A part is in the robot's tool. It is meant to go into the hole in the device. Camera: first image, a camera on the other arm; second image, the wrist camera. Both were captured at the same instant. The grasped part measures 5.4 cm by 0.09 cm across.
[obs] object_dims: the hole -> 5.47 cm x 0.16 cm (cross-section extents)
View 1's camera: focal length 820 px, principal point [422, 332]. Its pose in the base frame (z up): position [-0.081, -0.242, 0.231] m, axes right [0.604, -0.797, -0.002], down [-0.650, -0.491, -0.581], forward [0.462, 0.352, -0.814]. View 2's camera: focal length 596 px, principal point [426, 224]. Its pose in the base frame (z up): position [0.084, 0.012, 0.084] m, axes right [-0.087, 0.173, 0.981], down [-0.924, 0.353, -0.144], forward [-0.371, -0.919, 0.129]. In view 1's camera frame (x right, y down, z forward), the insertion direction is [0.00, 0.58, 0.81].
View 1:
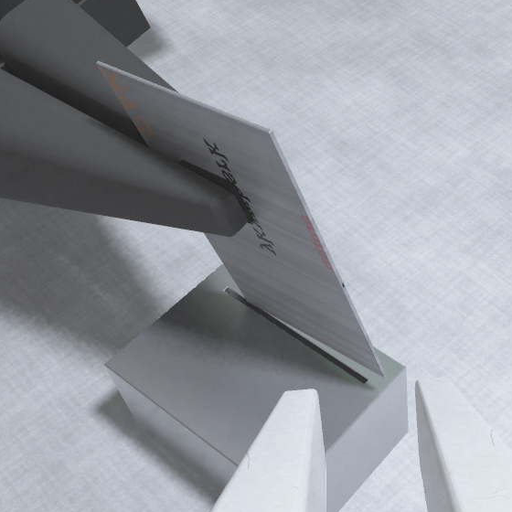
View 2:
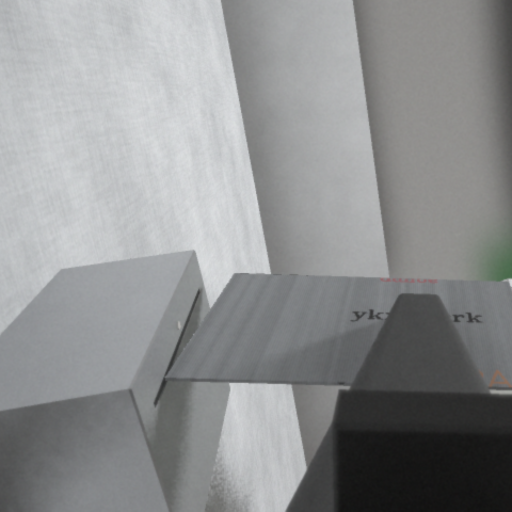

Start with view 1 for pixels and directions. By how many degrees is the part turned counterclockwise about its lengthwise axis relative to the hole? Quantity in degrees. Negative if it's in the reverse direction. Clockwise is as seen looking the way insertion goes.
0
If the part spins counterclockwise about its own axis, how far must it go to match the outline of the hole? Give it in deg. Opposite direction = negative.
0
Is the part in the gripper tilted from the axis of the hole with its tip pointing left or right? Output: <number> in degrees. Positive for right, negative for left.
12
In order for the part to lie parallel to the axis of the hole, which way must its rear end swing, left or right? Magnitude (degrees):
12 degrees right
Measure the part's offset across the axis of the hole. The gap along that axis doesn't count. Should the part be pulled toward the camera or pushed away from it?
pushed
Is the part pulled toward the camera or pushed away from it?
pulled
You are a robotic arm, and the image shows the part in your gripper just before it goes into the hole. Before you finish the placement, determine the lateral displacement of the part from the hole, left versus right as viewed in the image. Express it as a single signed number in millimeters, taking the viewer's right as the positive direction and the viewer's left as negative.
+5.3 mm
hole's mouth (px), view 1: [293, 333]
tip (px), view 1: [313, 336]
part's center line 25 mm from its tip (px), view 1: [282, 282]
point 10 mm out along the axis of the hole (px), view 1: [288, 312]
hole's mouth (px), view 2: [181, 338]
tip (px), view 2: [204, 318]
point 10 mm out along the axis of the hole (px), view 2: [221, 331]
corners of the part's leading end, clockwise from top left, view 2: [232, 274], [232, 277], [167, 377], [166, 373]
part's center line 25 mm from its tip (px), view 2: [298, 321]
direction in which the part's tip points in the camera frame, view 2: [-1.00, -0.03, -0.02]
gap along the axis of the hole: 4.6 mm
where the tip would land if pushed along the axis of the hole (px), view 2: [187, 321]
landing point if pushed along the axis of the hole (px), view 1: [314, 345]
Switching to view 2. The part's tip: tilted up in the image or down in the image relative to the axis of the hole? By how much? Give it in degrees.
11 degrees up
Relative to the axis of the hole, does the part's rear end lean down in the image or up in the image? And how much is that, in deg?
11 degrees down
